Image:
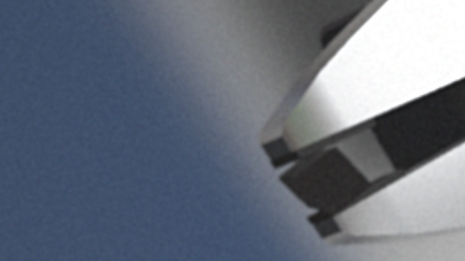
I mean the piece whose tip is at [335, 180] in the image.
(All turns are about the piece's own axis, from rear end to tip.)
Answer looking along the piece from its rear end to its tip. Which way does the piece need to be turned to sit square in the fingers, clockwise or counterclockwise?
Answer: Counterclockwise

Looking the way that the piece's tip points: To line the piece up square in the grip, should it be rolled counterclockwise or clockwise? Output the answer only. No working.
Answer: Counterclockwise

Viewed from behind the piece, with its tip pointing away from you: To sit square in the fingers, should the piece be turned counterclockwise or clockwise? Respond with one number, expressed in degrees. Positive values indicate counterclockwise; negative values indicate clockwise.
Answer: 14

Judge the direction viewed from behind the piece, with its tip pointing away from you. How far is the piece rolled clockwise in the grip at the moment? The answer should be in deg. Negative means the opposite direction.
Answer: 14
